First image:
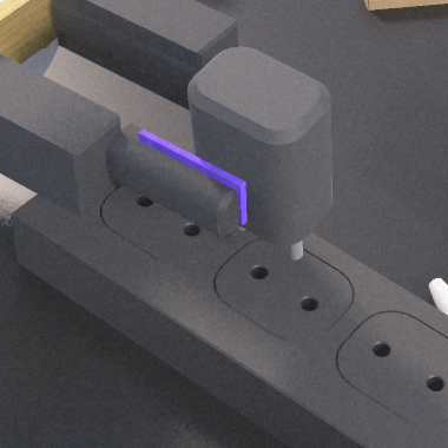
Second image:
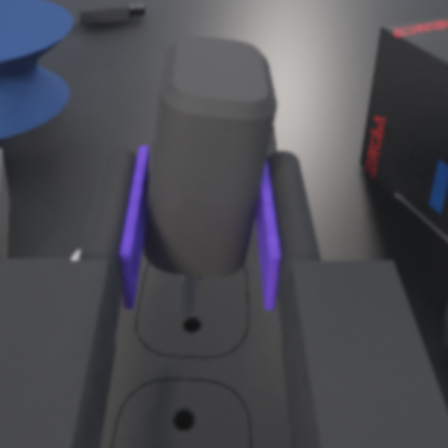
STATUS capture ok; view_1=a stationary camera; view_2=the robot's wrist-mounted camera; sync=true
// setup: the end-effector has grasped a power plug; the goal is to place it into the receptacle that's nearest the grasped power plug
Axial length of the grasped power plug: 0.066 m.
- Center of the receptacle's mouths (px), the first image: x=284, y=287
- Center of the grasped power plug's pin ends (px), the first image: x=269, y=240
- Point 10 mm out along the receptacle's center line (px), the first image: x=285, y=265
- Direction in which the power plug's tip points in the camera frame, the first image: [-0.04, 0.66, 0.75]
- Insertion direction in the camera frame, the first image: [-0.10, 0.72, 0.69]
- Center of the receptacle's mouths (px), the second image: x=194, y=297
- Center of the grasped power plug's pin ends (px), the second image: x=186, y=280
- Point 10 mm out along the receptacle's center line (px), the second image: x=194, y=271
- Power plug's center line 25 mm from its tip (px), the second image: x=198, y=208
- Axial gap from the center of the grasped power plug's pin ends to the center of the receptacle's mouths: 14 mm
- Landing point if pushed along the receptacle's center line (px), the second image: x=186, y=318
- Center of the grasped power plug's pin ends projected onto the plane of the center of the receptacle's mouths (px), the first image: x=267, y=271

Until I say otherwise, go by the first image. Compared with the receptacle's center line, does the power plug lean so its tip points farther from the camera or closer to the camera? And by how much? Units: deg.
5° farther

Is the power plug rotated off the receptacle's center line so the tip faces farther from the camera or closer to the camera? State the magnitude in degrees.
5° farther

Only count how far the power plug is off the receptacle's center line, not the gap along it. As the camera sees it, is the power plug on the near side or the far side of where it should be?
the far side

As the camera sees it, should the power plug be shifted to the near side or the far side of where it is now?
the near side

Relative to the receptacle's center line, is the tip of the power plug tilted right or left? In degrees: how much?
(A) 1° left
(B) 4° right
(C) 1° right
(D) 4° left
B

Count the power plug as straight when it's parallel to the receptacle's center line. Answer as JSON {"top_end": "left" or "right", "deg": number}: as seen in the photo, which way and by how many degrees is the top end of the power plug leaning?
{"top_end": "left", "deg": 4}

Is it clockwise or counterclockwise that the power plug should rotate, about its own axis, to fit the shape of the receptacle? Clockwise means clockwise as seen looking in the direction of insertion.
Clockwise

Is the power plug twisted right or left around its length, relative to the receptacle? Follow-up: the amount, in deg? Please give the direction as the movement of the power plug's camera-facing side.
2° right
